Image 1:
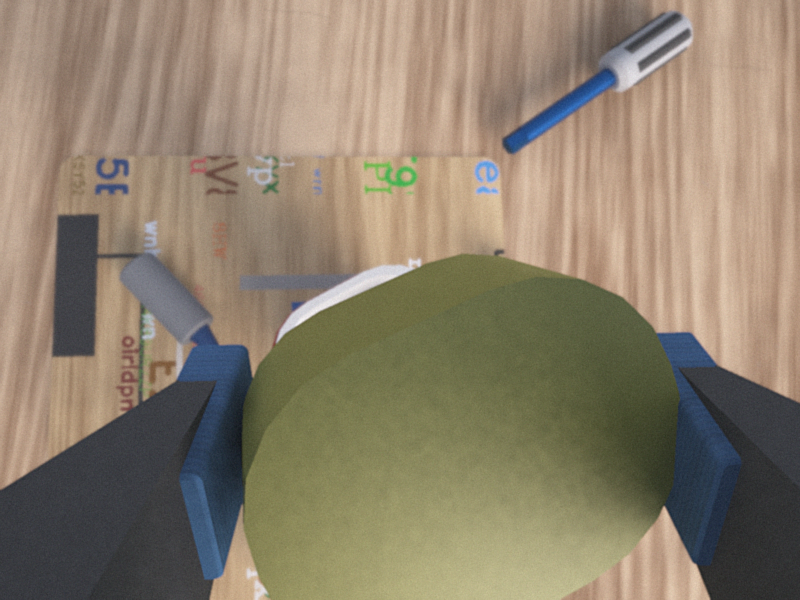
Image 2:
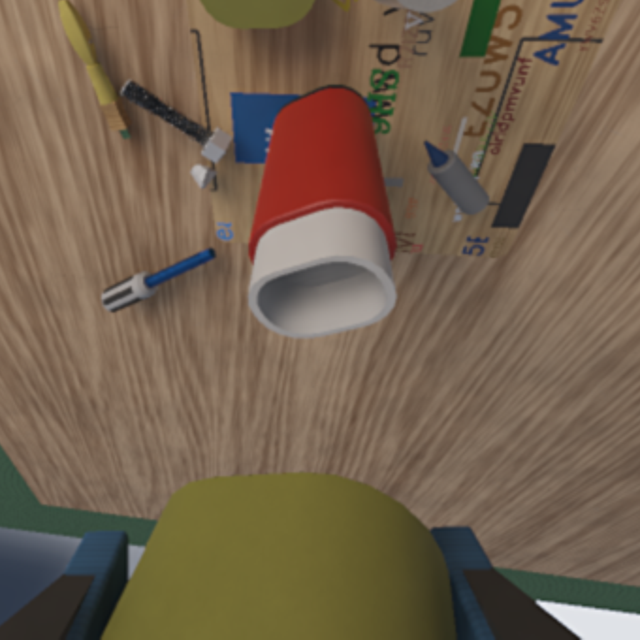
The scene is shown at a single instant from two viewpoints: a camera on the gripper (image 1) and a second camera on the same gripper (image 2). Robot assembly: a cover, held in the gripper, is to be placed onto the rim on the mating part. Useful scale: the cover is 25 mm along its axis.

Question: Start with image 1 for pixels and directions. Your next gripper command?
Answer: Tilt the cover's tail end 9.4° to the left and 17.5° toward the top of the picture, pivoting on its leading end. Twist it 4.3° anticlockwise, as seen from its tail end. Shift the cover 5.3 mm to the left and 13.2 mm toward the top of the picture. Then guide it straight on.

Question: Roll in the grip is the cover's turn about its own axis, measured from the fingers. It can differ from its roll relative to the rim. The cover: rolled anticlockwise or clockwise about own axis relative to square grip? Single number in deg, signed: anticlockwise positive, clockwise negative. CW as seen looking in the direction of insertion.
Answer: +20.2
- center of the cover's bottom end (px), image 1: (423, 407)
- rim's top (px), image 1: (369, 347)
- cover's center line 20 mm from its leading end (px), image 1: (467, 460)
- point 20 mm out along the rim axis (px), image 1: (373, 343)
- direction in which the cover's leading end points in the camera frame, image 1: [-0.25, -0.18, 0.95]
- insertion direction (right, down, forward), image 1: [-0.09, 0.13, 0.99]
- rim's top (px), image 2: (320, 300)
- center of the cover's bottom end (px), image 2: (295, 557)
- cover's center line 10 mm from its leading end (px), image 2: (283, 624)
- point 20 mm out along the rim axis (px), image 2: (319, 352)
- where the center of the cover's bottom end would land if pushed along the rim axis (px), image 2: (307, 273)
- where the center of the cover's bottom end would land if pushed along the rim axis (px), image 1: (388, 397)

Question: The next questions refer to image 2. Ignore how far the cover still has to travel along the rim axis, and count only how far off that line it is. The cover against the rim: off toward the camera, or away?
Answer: toward the camera

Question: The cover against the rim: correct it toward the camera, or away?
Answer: away
